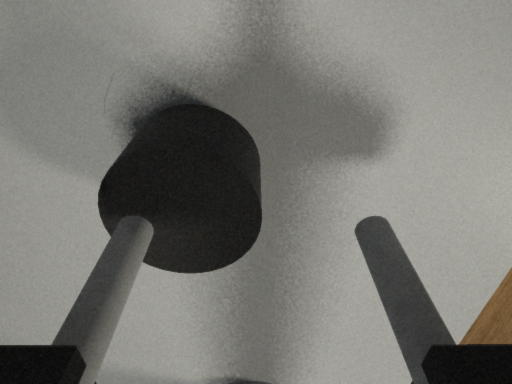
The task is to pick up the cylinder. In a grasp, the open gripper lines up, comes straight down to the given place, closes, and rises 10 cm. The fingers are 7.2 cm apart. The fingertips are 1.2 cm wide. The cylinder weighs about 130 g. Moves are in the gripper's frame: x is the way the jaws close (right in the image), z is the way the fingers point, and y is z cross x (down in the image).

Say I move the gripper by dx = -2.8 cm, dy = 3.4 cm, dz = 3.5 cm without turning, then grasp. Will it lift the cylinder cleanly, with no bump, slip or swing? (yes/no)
no

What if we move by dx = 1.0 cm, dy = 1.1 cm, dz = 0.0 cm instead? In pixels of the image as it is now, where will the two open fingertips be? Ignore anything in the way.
[186, 250] and [375, 250]

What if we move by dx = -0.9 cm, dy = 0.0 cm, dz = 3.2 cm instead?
[153, 180] and [315, 180]
